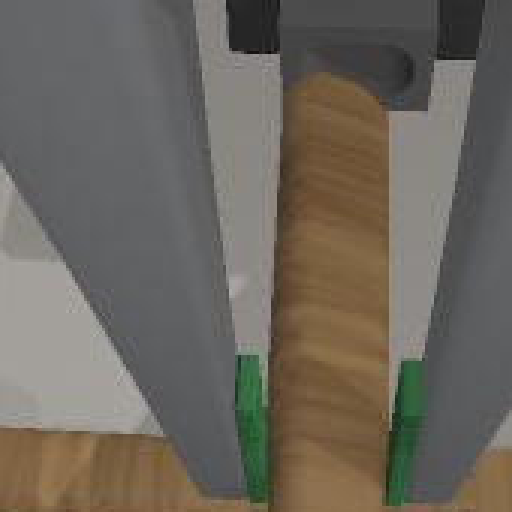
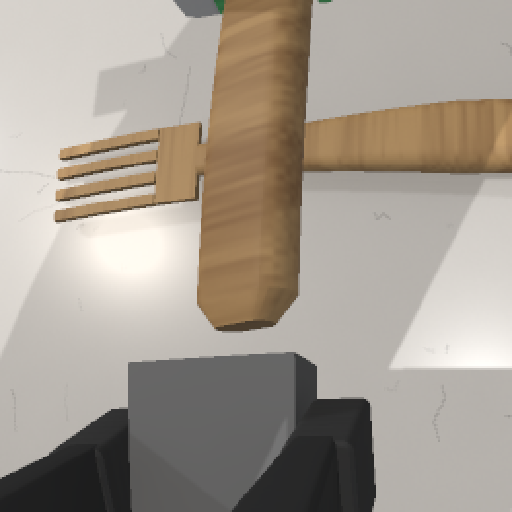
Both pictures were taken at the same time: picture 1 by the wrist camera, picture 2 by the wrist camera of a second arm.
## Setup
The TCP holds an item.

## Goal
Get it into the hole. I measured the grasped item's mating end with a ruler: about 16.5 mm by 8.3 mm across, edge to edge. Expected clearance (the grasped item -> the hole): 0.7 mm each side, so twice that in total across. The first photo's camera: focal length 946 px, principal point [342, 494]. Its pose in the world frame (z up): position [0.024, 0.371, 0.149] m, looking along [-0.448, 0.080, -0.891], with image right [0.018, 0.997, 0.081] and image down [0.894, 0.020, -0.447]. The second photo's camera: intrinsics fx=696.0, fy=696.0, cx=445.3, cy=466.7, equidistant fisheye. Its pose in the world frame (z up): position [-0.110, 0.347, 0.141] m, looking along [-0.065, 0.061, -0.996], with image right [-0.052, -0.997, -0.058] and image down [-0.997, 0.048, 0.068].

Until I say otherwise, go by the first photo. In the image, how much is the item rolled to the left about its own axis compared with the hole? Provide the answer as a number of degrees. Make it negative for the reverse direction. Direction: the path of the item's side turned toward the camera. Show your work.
Across its leading end, its midline runs from [306, 79] to [366, 101]
Matched to the hole, that would run from [304, 89] to [369, 92]
So it's rolled about 23° to the right
=> -23
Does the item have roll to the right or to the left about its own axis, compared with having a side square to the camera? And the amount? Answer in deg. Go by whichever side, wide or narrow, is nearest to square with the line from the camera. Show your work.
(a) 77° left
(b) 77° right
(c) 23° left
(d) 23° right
Across its leading end, its midline runs from [306, 79] to [366, 101]
Square to the camera, that would run from [304, 89] to [369, 92]
So it's rolled about 23° to the right
=> d
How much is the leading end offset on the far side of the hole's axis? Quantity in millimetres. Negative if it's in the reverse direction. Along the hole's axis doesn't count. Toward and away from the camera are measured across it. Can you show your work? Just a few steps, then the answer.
The first photo: leading end at [336, 91], hole at [356, 70]
The second photo: leading end at [245, 326], hole at [226, 363]
Let g be the gap along the axis, d the offset away from the first photo's camera, and s the offset to the right in the first photo
s ≈ -3.0 mm
In the first photo it looks 2.8 mm out along the axis: 0.66 g + 0.75 d + 0.01 s = 2.8
In the second photo it looks 5.2 mm out along the axis: 0.99 g - 0.12 d - 0.04 s = 5.2
Solving: g = 5.1 mm, d = -0.7 mm
=> -0.7
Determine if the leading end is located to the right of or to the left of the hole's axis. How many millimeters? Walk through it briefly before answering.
Leading end at [336, 91], hole at [356, 70]
Gap along the axis ≈ 5.0 mm
Pushed straight in, it lands at [337, 67]
Its miss has a component of 19.7 px to the left
Scale that way ≈ 6.49 px/mm
Offset = 19.7 / 6.49 = 3.0 mm
=> Left, 3.0 mm
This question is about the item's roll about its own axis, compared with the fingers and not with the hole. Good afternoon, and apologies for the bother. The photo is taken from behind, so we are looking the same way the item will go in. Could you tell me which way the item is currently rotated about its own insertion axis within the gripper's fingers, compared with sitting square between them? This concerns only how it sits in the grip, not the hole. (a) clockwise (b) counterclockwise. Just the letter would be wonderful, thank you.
a
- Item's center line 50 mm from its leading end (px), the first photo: [329, 379]
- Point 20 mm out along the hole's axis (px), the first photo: [355, 169]
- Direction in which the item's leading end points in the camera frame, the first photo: [0.02, -0.92, 0.39]
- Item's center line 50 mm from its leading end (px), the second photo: [264, 31]
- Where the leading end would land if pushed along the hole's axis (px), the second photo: [245, 361]
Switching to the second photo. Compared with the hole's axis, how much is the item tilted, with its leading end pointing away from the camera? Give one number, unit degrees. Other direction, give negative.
-2
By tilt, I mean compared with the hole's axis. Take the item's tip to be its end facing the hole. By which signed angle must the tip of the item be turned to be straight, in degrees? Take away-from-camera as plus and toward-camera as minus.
+2°
